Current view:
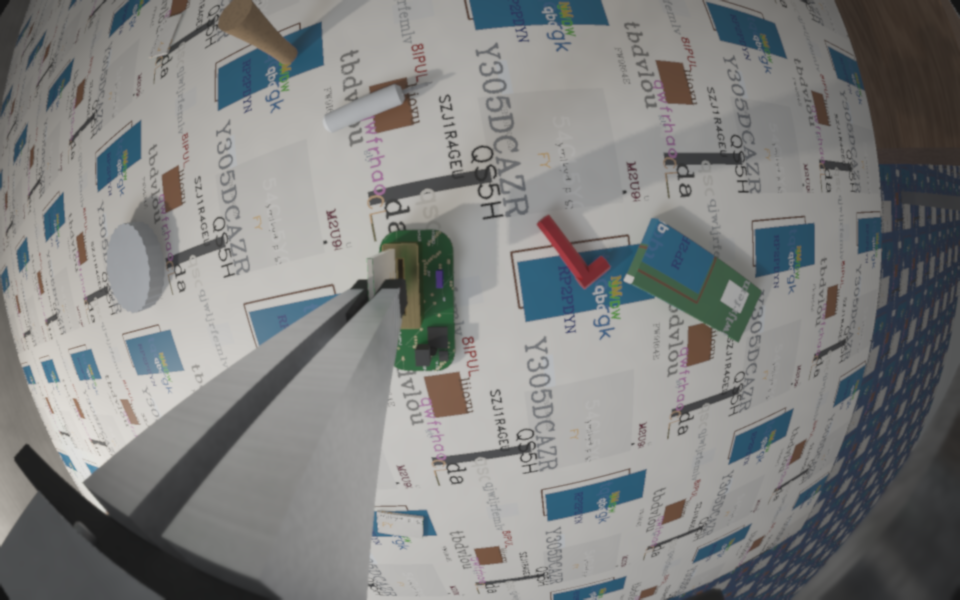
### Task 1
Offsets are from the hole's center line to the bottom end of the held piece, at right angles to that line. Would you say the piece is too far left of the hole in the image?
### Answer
Yes
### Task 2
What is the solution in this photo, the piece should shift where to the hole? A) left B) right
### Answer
B
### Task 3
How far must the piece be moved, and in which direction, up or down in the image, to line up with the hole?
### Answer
5.3 mm down
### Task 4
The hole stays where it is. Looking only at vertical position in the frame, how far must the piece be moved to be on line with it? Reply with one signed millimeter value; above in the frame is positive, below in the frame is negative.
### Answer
-5.3 mm
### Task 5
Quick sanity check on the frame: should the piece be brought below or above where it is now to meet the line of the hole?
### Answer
Below
